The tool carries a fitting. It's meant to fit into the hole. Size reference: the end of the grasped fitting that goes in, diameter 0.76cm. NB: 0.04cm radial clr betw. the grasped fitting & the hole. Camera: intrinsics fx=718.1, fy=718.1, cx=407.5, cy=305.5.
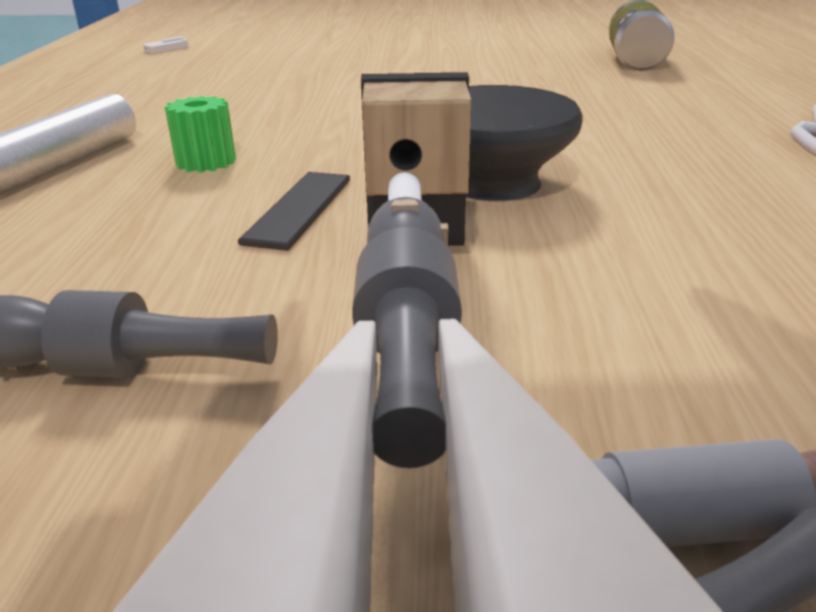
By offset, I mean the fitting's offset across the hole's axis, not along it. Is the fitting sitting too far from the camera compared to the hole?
Yes
